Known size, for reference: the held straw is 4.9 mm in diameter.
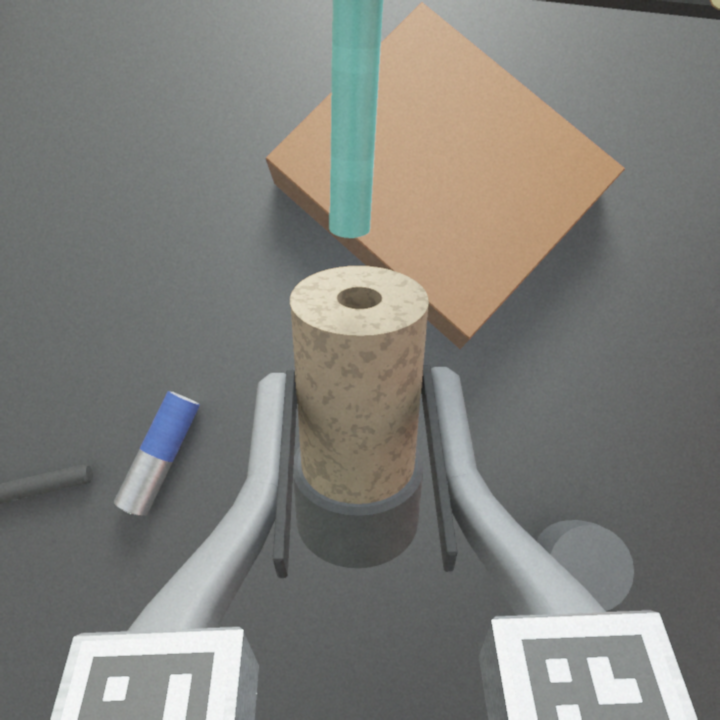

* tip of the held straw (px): (349, 228)
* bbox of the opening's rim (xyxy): [336, 286, 382, 309]
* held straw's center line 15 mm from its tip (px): (354, 98)
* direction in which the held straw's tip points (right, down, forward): [-0.05, 0.79, 0.61]
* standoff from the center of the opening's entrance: 1.2 cm
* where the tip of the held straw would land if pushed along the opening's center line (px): (349, 310)
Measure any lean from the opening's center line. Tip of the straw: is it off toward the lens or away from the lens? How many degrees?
Away from the lens, 2°
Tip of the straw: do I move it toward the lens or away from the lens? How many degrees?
Toward the lens, 2°
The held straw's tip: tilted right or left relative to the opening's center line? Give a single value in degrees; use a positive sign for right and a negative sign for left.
-2
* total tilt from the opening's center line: 3 degrees
